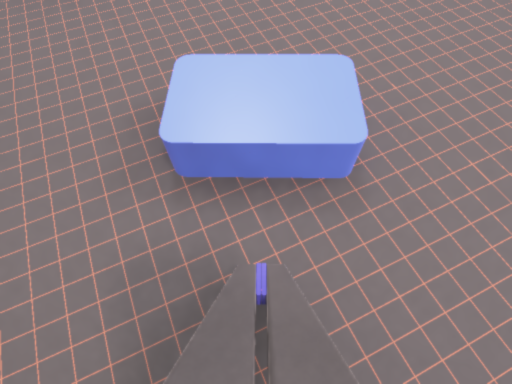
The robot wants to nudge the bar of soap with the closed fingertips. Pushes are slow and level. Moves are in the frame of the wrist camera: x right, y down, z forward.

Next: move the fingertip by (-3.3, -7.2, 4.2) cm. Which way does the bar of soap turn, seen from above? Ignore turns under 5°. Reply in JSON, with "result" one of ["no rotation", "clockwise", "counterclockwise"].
{"result": "clockwise"}
